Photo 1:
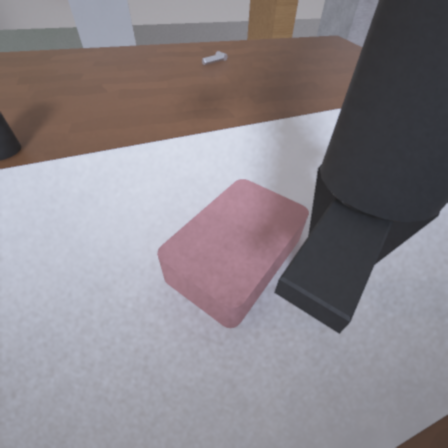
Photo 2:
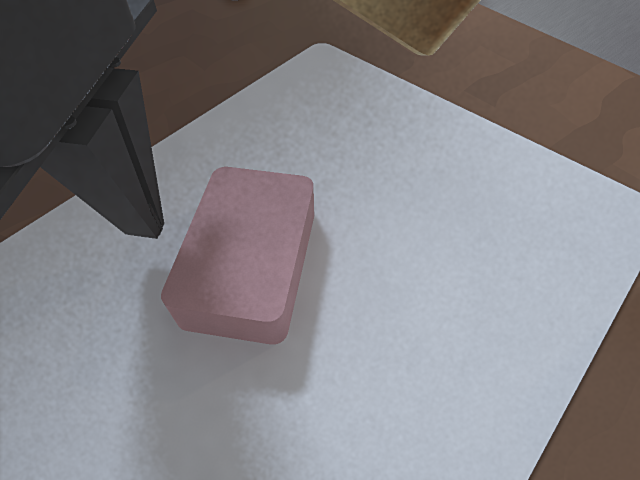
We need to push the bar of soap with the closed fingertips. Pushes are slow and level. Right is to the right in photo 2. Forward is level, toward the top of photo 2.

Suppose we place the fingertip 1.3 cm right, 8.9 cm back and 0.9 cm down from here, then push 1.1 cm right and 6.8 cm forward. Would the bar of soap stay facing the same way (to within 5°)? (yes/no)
no
